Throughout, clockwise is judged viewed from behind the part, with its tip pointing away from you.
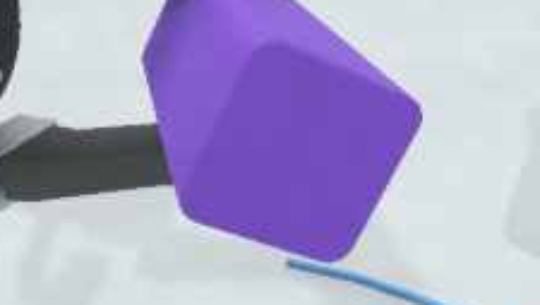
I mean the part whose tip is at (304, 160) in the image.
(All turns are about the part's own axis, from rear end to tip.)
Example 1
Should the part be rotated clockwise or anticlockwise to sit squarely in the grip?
Clockwise
